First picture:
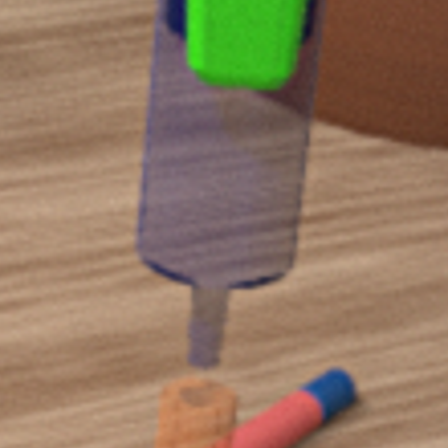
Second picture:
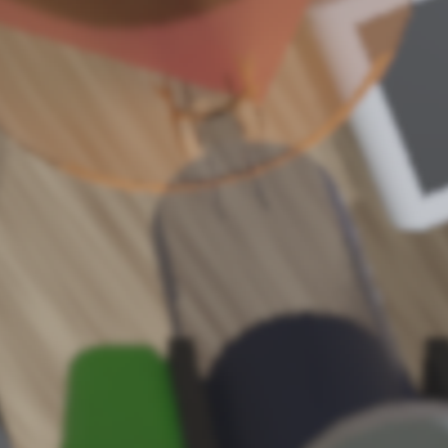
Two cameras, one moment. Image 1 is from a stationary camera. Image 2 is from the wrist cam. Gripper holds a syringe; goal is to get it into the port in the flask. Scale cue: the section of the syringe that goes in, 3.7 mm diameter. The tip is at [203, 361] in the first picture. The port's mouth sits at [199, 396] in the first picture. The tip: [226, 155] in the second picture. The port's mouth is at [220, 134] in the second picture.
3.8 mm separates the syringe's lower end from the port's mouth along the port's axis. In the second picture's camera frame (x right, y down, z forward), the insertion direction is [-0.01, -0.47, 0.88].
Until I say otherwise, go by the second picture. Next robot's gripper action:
It's lined up and straight, so push it straight in.
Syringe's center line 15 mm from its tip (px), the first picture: [218, 221]
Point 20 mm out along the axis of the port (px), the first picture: [219, 210]
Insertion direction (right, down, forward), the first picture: [-0.06, 0.89, 0.46]
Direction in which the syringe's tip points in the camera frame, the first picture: [-0.06, 0.89, 0.46]
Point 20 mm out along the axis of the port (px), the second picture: [255, 256]
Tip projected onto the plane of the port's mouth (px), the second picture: [219, 134]
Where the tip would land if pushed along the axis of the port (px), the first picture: [199, 396]
